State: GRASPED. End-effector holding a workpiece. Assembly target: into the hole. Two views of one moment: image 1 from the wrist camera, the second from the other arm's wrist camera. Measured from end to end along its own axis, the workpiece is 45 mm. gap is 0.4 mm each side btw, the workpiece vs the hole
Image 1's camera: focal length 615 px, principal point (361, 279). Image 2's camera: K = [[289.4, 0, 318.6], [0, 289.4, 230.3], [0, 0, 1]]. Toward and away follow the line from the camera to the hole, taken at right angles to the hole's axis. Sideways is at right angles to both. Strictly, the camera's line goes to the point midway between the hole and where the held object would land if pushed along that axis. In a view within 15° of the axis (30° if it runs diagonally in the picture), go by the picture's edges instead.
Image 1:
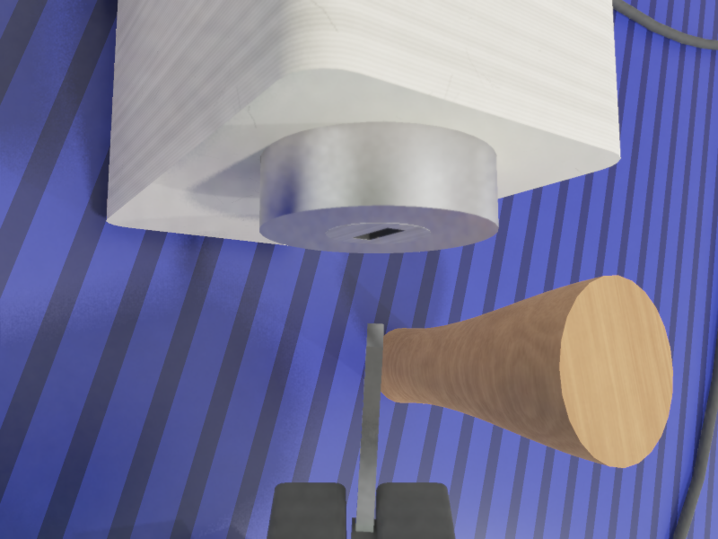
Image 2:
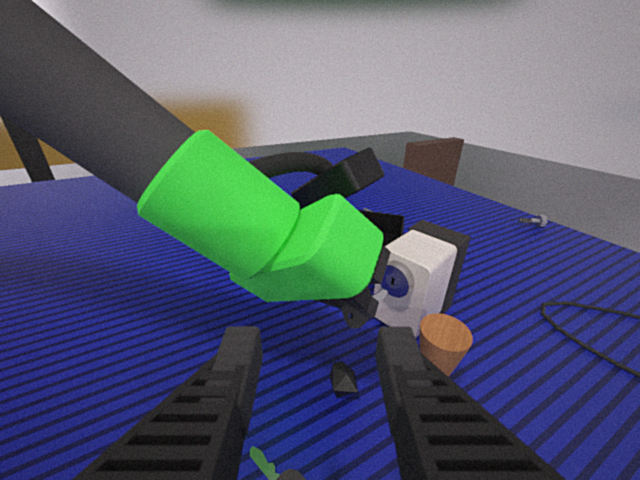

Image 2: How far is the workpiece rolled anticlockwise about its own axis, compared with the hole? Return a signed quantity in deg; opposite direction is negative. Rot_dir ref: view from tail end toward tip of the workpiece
34
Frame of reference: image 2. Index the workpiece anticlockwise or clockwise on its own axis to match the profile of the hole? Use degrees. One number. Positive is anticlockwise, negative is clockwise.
-34
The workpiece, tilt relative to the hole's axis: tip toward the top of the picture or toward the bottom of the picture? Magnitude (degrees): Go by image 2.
Down, 4°
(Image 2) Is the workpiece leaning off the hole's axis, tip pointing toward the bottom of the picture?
Yes
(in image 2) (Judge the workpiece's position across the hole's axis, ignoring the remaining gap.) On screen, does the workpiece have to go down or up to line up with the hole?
Up
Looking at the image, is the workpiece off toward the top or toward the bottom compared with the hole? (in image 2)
It's off toward the bottom of the image.
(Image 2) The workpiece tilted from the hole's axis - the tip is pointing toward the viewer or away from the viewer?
Toward
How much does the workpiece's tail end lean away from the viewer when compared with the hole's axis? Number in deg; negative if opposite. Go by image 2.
2
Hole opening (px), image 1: (378, 233)
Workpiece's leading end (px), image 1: (375, 324)
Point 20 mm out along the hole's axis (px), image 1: (378, 401)
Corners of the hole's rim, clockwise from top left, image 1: (351, 237), (387, 227), (406, 230), (369, 239)
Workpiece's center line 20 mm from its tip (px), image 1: (366, 490)
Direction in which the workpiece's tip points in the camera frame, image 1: [0.06, -0.98, 0.16]
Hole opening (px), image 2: (392, 281)
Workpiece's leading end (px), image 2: (386, 291)
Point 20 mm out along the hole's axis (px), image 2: (377, 292)
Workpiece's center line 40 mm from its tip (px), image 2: (350, 315)
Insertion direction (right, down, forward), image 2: [0.72, -0.32, 0.62]
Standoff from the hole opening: 11 mm
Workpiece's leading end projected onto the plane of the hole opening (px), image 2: (394, 285)
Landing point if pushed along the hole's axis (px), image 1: (375, 239)
